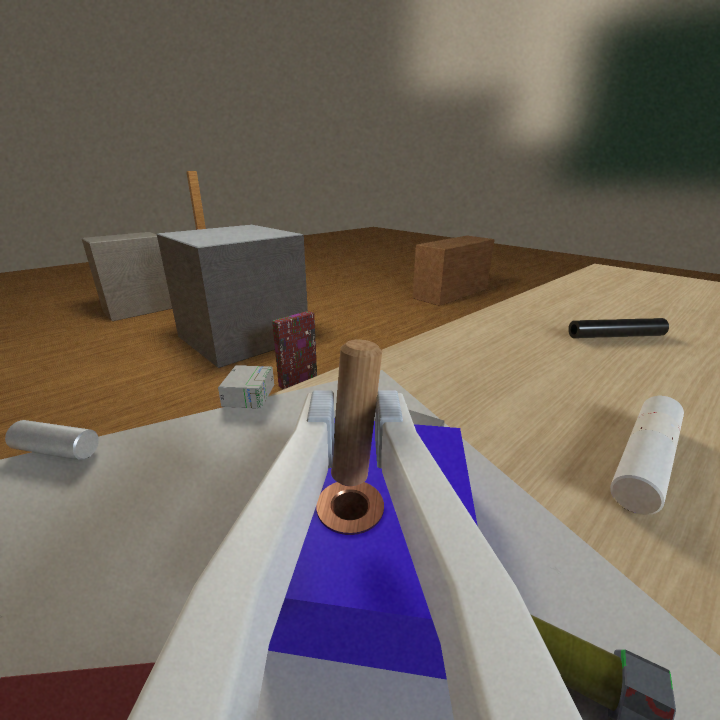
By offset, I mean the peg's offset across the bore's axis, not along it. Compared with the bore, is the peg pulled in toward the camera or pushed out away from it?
Pulled in
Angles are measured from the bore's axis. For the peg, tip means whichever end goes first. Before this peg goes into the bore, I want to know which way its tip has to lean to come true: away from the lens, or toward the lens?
Away from the lens
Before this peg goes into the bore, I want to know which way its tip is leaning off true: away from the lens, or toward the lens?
Toward the lens
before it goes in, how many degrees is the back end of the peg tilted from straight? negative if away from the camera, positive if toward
-4°
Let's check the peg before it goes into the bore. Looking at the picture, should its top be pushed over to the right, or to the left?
Left
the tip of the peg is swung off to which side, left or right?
left
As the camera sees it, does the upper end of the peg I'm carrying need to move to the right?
No
